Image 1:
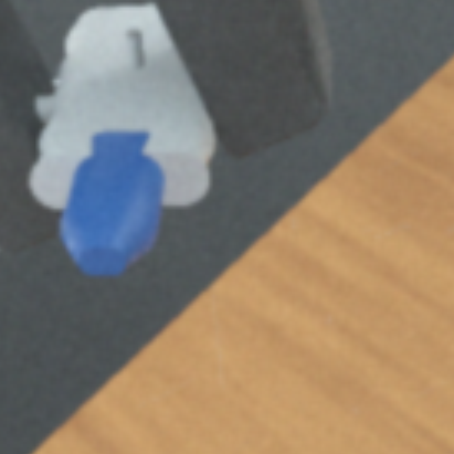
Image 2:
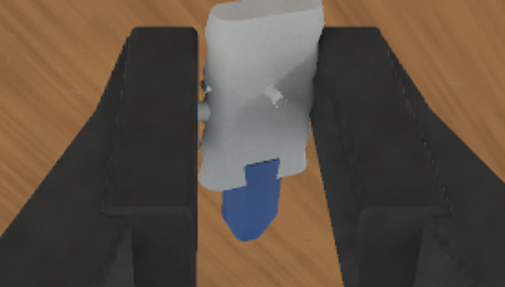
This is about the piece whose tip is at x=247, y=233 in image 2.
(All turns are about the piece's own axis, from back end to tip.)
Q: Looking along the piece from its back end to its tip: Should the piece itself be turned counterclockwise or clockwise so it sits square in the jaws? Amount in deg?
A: 22° clockwise

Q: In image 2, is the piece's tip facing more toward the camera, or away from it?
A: away

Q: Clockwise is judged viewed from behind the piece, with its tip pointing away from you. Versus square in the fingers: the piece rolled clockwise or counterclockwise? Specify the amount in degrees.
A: 22° counterclockwise

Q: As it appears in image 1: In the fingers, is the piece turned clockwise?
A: yes
